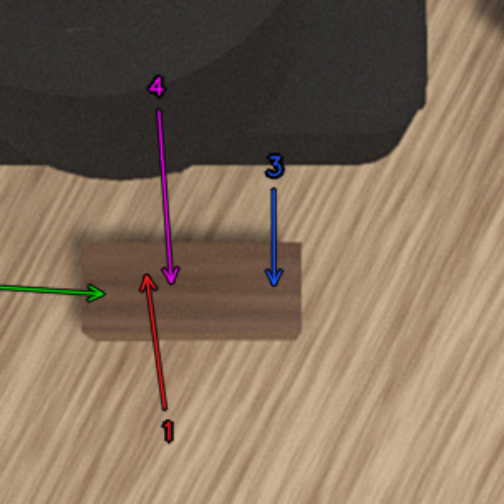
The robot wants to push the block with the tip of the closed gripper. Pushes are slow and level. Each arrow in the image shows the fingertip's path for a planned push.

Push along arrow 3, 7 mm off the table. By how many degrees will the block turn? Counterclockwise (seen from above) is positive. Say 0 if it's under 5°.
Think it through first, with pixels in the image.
The push goes from (273, 189) to (274, 284).
In the image, it goes mostly down.
The center of mass is at (193, 293).
The push's line passes right of the center of mass.
Pushing down, right of the center of mass, turns it clockwise.
Answer: -31
